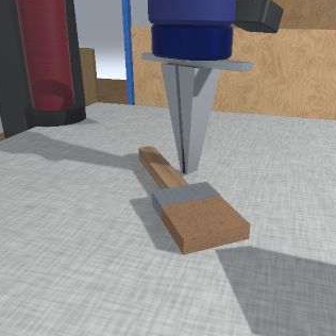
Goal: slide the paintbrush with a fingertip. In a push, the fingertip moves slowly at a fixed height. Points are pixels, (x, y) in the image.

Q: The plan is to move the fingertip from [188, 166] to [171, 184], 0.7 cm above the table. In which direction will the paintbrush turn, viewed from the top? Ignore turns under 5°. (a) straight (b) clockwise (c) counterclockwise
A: c
